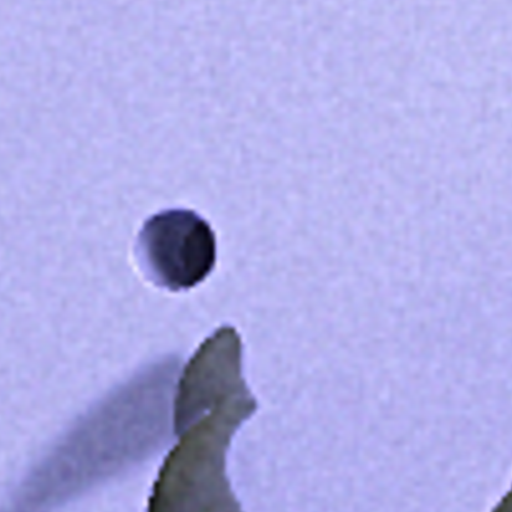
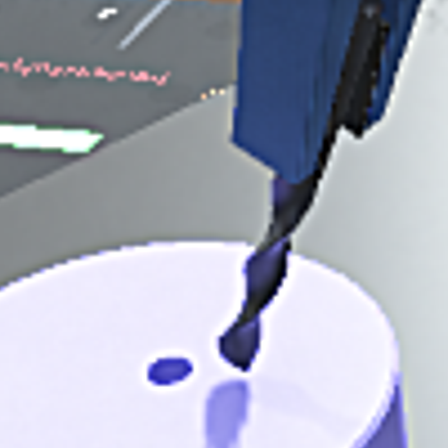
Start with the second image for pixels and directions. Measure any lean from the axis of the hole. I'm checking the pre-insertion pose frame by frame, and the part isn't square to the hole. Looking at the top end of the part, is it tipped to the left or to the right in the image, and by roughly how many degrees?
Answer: To the right, about 19.8°
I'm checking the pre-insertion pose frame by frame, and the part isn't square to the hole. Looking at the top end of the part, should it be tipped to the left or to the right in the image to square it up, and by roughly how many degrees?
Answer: To the left, about 19.8°
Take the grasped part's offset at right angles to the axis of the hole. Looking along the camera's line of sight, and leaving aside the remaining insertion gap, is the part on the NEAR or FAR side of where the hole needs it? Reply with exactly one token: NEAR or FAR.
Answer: NEAR
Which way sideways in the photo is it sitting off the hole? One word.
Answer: right
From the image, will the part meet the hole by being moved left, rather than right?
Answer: Yes
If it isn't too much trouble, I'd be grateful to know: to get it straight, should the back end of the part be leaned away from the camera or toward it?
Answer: Away
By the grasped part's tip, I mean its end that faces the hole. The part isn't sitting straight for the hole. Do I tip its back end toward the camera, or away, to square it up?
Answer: Away
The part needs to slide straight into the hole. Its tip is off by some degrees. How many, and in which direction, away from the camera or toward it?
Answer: 12.9 degrees, away from the camera.
